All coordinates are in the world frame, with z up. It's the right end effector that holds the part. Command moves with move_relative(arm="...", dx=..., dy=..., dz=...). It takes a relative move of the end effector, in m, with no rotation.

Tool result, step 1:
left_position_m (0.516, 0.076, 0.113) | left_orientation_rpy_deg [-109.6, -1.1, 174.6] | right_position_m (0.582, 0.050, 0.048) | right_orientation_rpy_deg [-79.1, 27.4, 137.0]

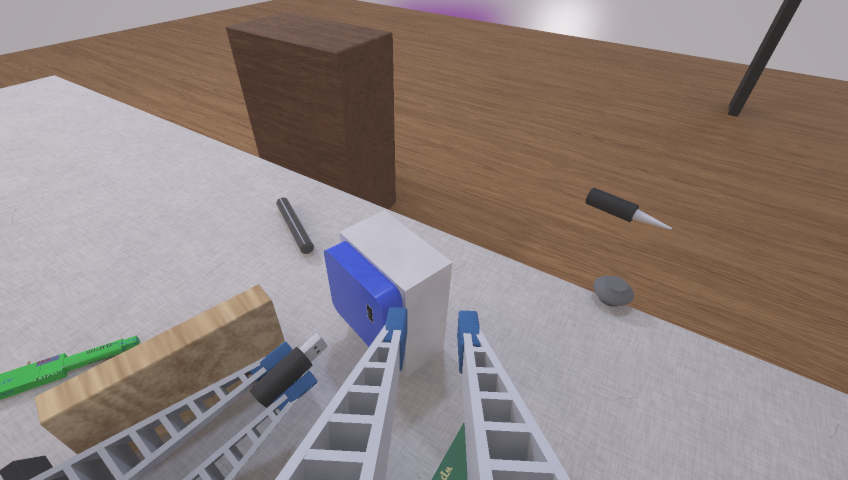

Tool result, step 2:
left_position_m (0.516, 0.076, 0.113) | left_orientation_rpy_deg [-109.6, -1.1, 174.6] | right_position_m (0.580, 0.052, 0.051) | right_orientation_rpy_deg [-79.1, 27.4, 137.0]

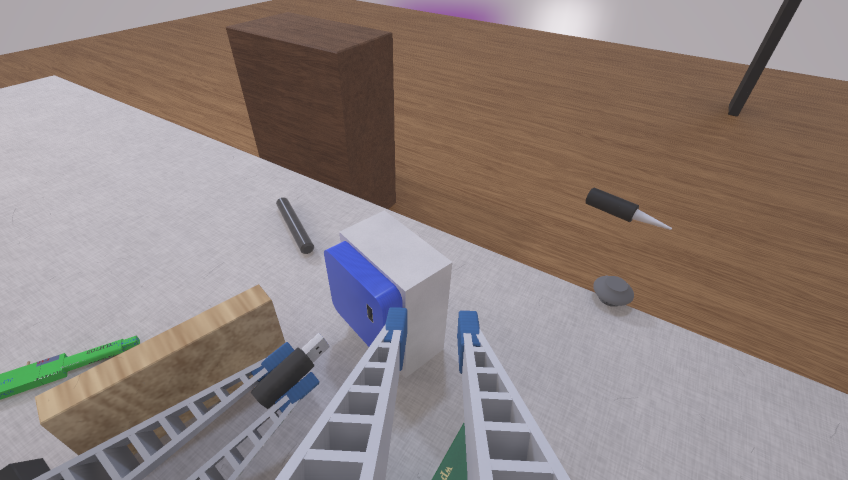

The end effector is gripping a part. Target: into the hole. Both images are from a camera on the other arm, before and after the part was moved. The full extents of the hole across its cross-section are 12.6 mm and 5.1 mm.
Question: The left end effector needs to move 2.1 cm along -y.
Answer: move_relative(arm="left", dx=0.000, dy=-0.021, dz=0.000)
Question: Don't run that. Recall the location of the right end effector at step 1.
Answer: (0.582, 0.050, 0.048)
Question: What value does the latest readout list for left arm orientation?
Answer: [-109.6, -1.1, 174.6]
